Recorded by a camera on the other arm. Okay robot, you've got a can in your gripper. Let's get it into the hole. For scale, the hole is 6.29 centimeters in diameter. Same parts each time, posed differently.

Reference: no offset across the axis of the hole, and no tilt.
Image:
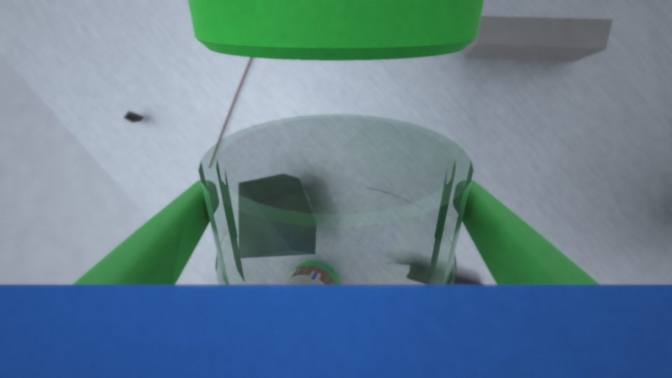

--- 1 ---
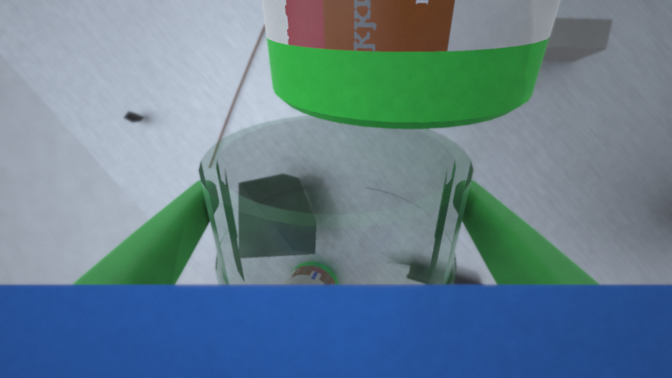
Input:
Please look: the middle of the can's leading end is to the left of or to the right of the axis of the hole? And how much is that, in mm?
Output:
right, 14.7 mm
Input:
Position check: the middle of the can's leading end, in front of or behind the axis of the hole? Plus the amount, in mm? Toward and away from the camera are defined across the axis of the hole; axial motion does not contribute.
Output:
behind, 2.9 mm
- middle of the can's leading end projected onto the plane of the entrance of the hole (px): (389, 148)

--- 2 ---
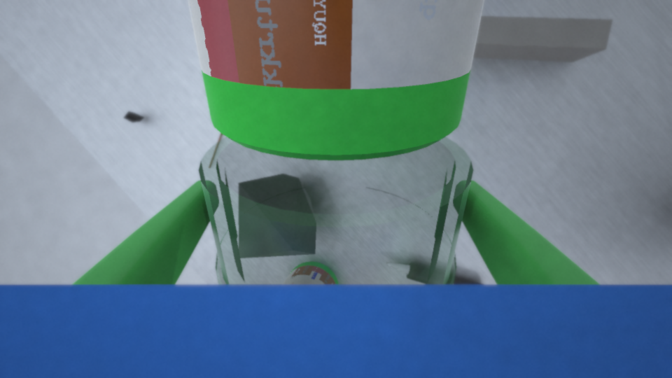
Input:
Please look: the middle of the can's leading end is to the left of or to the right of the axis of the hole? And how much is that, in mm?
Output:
0.0 mm
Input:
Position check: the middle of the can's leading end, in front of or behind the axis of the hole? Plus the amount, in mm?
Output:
0.0 mm
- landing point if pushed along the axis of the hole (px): (335, 150)

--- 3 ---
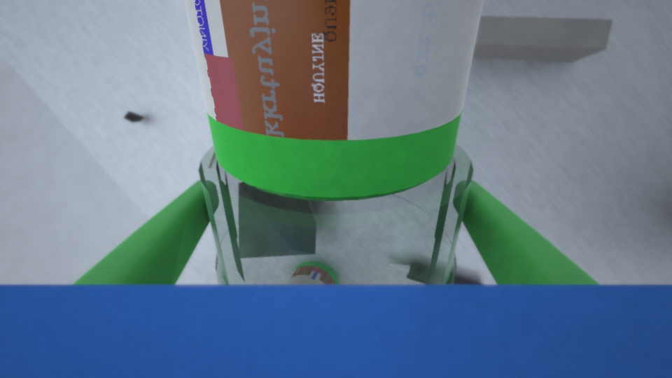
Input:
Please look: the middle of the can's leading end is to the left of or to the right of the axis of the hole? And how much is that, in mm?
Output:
left, 0.4 mm
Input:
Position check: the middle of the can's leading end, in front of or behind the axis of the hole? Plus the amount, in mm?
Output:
in front, 0.5 mm
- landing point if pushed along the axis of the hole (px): (334, 151)

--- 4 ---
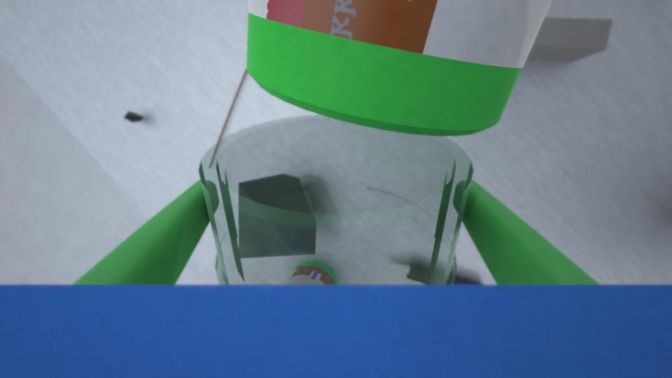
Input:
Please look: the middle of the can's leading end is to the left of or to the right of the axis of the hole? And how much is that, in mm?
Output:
right, 8.8 mm
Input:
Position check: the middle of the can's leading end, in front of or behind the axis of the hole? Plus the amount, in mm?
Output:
behind, 0.8 mm
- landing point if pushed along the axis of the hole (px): (367, 150)

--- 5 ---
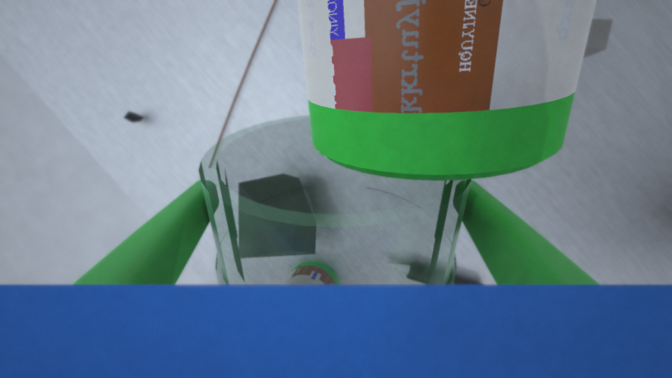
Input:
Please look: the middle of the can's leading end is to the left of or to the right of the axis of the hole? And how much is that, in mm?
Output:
right, 23.9 mm
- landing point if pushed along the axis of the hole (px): (423, 151)

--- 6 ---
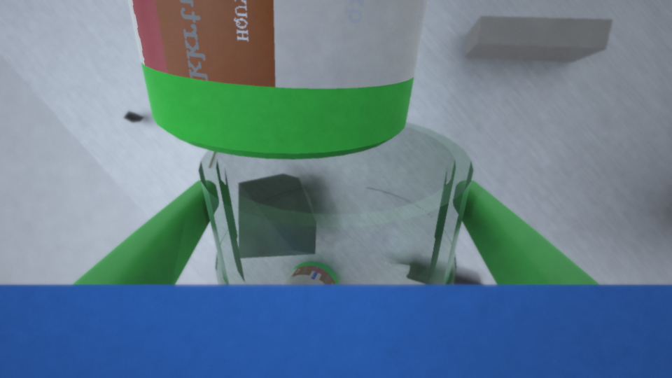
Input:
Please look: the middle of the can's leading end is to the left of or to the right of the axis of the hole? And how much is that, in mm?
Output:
left, 12.8 mm
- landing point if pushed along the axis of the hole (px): (289, 151)

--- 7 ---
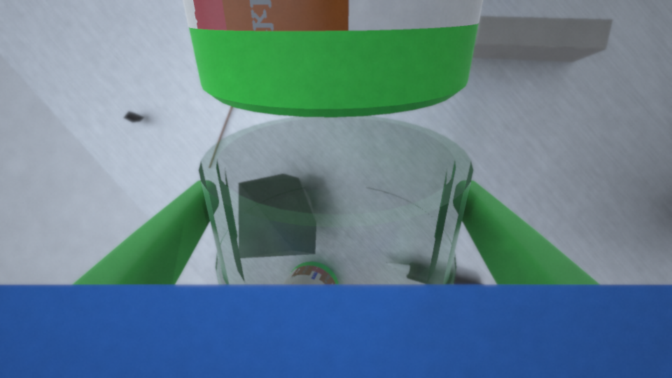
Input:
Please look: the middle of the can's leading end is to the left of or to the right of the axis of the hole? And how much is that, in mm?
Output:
left, 0.4 mm
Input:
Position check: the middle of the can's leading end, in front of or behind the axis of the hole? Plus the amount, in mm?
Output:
in front, 0.8 mm
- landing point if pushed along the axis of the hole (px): (334, 152)
